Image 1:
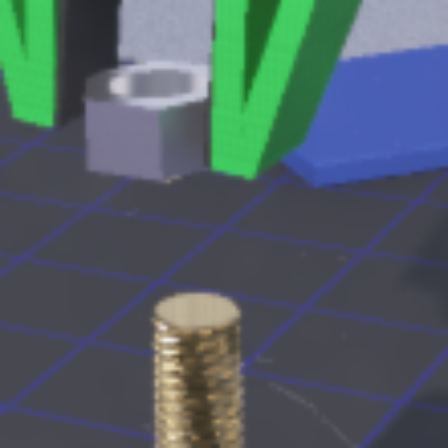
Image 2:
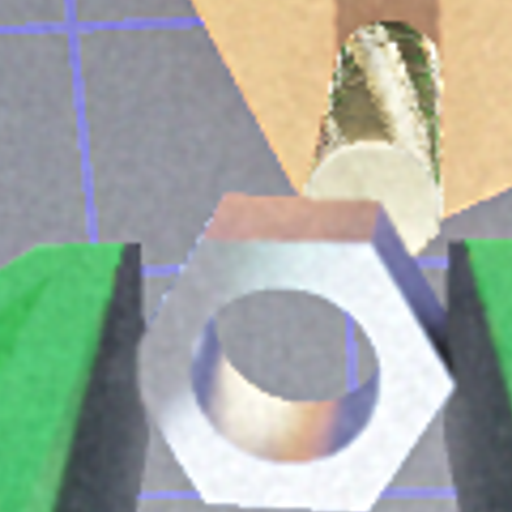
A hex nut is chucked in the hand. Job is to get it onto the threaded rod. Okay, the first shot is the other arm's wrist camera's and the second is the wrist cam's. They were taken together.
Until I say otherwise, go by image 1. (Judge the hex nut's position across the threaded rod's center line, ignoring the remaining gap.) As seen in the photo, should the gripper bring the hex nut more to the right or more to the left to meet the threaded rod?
It should bring it more to the right.

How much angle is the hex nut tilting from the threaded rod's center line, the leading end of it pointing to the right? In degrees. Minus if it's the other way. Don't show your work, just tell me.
1

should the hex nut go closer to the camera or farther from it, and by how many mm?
closer to the camera, 0.7 mm
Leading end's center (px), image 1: (160, 156)
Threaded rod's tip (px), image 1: (196, 309)
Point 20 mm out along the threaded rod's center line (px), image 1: (192, 143)
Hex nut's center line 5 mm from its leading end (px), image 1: (158, 113)
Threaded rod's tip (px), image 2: (371, 208)
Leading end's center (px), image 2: (302, 321)
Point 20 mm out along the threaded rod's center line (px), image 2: (358, 316)
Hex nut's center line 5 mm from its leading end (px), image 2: (292, 353)
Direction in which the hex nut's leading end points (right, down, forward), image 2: [0.14, -0.29, 0.95]
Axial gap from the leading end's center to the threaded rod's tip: 18.3 mm
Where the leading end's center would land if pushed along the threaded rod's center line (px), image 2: (322, 222)
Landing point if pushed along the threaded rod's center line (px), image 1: (164, 307)

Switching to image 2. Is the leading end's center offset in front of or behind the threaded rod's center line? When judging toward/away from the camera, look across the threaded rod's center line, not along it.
Behind

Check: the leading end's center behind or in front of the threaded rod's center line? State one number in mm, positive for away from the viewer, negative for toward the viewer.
1.6

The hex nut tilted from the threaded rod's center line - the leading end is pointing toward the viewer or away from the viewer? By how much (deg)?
0 degrees

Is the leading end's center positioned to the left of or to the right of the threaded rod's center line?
Left
